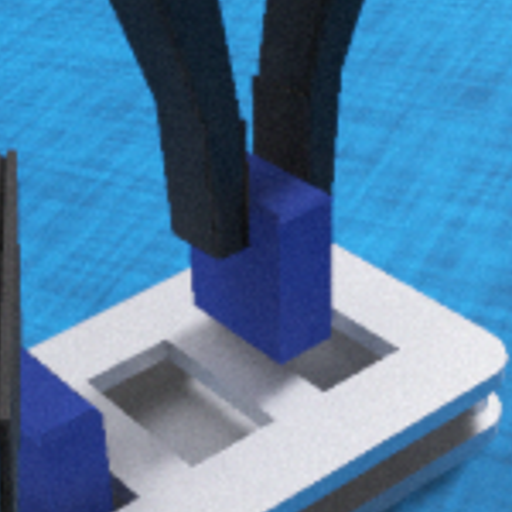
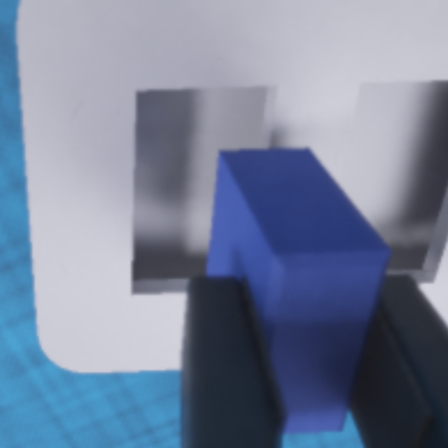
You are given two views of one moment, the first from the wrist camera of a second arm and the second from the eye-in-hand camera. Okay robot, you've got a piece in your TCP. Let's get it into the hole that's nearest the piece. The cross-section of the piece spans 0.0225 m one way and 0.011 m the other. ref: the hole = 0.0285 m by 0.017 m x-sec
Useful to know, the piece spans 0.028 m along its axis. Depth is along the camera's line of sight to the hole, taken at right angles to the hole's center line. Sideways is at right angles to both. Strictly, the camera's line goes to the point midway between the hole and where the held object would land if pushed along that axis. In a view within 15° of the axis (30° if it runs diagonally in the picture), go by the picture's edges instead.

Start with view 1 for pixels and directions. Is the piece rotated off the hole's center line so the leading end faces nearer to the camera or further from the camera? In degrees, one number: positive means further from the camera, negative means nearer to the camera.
0
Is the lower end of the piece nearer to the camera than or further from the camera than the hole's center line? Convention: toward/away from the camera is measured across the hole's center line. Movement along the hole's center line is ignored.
Nearer
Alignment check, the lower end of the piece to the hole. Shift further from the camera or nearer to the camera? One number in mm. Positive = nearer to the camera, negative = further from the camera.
-2.1
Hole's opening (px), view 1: (302, 331)
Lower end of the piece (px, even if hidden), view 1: (260, 325)
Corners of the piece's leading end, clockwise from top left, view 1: (201, 309), (241, 288), (323, 341), (281, 364)
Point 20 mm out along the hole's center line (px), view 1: (302, 232)
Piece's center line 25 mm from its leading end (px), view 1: (257, 197)
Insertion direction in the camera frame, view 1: [0.12, 0.79, 0.60]
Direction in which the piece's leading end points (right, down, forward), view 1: [0.12, 0.79, 0.60]
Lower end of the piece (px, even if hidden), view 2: (250, 229)
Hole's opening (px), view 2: (197, 200)
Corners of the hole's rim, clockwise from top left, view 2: (135, 90), (278, 85), (248, 290), (130, 295)
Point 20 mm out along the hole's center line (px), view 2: (228, 276)
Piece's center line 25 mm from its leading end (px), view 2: (304, 338)
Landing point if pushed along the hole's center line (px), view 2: (245, 219)
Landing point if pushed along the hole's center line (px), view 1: (260, 339)
